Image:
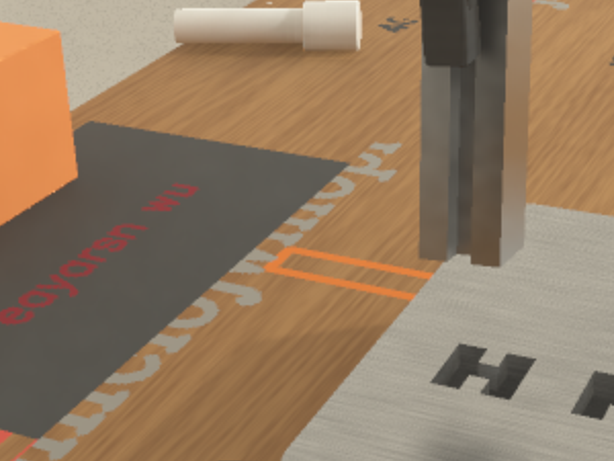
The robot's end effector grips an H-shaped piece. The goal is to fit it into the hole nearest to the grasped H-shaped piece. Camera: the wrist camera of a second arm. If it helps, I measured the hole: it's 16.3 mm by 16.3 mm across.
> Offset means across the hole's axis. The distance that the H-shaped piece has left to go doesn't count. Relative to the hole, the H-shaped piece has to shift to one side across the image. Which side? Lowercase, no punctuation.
right
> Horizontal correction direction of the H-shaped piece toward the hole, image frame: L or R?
R
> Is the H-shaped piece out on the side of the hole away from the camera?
Yes
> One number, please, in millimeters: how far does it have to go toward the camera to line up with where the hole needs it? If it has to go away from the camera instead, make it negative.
+2.5 mm
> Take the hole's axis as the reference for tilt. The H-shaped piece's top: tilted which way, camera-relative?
Away from the camera.
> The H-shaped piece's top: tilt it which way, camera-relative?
Toward the camera.
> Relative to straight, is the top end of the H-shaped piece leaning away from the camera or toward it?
It leans 11.0 degrees away from the camera.
